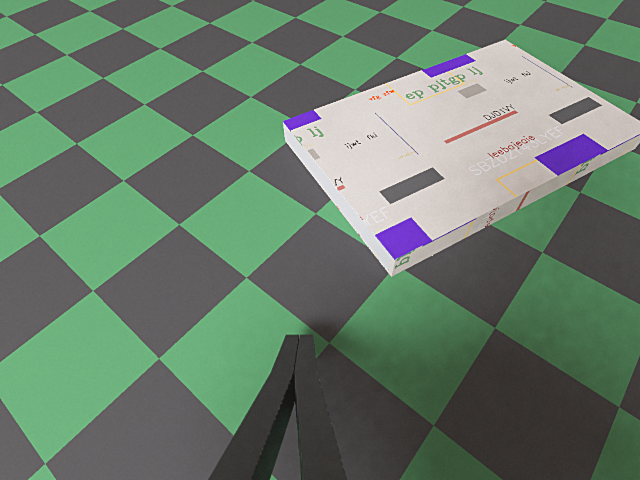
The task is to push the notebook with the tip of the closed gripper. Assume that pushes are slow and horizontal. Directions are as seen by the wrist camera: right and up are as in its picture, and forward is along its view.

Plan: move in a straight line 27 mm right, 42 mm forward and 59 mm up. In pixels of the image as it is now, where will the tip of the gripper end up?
(368, 182)

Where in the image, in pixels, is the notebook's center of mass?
(459, 134)

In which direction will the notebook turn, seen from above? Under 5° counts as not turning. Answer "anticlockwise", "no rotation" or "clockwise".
clockwise

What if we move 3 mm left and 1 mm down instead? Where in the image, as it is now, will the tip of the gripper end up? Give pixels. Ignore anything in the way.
(290, 351)
